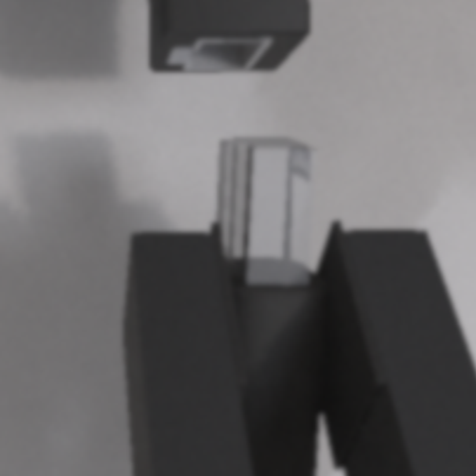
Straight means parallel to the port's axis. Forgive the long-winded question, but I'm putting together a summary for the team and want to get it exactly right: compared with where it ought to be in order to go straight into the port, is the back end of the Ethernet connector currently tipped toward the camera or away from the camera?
Away
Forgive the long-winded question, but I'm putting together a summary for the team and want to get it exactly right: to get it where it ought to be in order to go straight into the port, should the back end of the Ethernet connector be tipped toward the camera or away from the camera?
Toward
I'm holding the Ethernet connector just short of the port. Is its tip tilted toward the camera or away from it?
Toward the camera.
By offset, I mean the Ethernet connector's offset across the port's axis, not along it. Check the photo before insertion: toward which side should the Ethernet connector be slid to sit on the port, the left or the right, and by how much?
The left, 5 mm
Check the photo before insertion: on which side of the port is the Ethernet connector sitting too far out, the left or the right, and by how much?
The right, 5 mm
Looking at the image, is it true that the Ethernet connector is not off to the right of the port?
No
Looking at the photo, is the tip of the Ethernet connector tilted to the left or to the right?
To the right.
